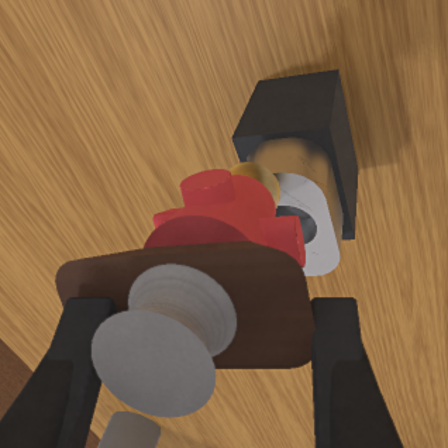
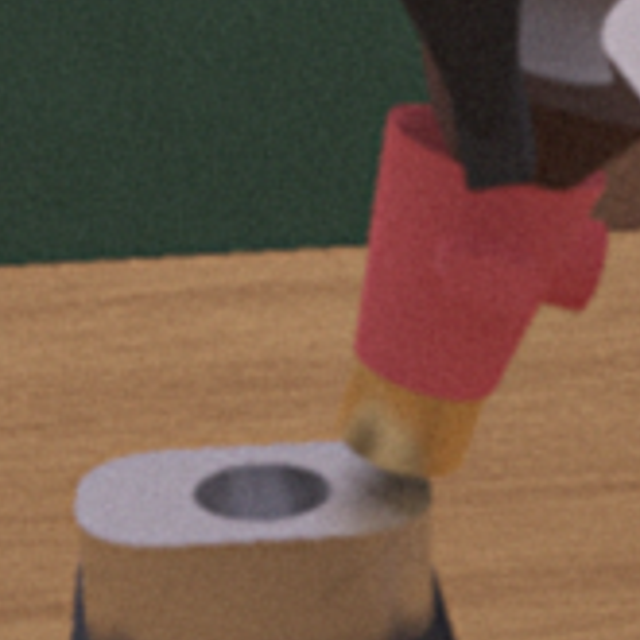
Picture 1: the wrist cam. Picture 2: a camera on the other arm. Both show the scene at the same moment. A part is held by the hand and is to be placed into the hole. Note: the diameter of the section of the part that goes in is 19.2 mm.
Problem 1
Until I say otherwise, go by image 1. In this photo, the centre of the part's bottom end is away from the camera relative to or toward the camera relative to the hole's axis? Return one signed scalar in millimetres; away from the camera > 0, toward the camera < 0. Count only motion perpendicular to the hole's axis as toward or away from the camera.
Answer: -15

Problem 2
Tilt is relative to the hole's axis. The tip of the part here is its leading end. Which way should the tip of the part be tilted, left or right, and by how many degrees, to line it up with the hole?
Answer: Left, 3.7 degrees

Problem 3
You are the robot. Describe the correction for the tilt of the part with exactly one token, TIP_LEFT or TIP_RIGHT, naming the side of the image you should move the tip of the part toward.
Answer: TIP_LEFT

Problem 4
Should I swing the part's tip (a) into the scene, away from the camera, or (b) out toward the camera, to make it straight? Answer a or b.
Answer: b
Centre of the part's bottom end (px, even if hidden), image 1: [251, 189]
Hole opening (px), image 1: [288, 226]
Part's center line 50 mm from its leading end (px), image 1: [194, 290]
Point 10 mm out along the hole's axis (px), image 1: [283, 249]
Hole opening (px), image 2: [262, 491]
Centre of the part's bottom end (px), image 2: [398, 445]
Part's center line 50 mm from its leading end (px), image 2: [510, 106]
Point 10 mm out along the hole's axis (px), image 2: [259, 425]
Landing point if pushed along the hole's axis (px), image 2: [398, 463]
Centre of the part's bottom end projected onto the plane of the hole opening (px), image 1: [253, 183]

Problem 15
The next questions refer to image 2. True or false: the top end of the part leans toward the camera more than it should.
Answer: True

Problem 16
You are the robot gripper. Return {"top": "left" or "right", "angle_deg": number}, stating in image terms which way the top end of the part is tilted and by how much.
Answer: {"top": "right", "angle_deg": 16.7}

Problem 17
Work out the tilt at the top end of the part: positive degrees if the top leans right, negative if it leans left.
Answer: +16.7°
